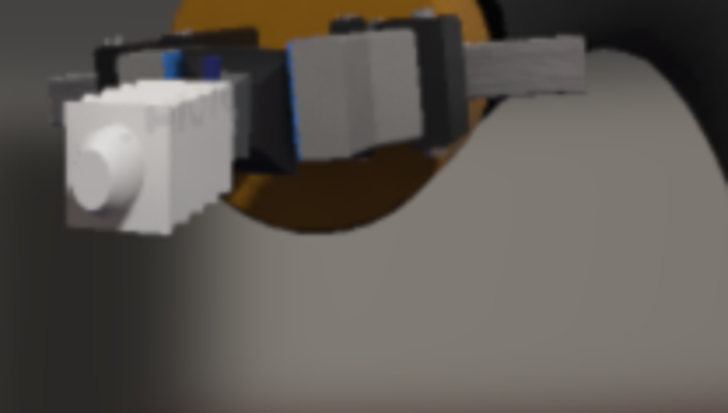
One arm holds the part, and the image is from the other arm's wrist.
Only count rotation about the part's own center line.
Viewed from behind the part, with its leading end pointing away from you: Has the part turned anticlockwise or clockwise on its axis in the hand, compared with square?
anticlockwise
